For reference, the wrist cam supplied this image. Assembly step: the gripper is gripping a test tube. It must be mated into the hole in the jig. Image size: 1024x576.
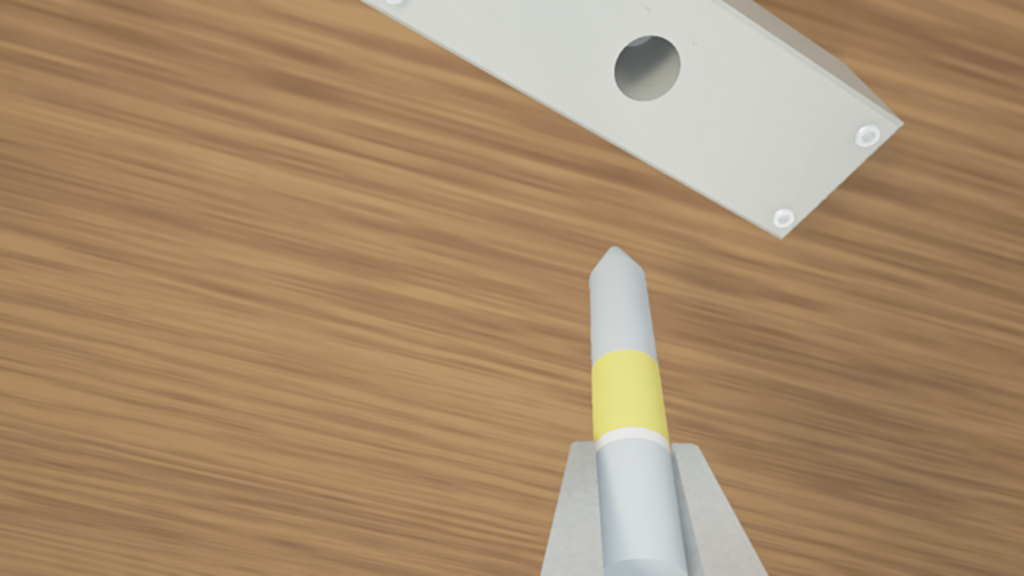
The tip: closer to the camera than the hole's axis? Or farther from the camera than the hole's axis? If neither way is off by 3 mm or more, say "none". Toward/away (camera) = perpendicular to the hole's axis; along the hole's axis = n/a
farther

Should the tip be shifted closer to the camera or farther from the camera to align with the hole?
closer

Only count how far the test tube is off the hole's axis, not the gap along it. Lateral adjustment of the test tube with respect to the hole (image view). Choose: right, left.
Right

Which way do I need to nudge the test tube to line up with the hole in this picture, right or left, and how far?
Right, 12.9 mm
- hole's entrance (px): [647, 69]
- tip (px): [614, 251]
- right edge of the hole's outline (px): [680, 61]
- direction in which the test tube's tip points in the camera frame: [0.09, -0.64, 0.76]
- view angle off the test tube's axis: 36 degrees
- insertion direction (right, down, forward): [0.09, -0.64, 0.76]
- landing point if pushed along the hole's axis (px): [614, 247]
